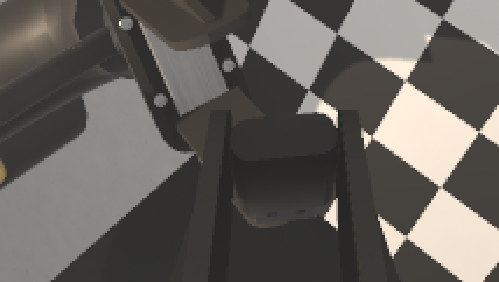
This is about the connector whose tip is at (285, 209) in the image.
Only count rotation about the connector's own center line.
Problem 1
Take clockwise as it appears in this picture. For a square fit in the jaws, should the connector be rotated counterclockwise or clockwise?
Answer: Clockwise
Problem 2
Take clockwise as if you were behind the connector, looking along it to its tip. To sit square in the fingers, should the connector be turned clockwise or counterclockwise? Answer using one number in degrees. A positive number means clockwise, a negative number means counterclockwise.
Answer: 5
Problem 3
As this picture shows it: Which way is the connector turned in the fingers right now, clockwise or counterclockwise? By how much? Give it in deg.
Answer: Counterclockwise, 5°
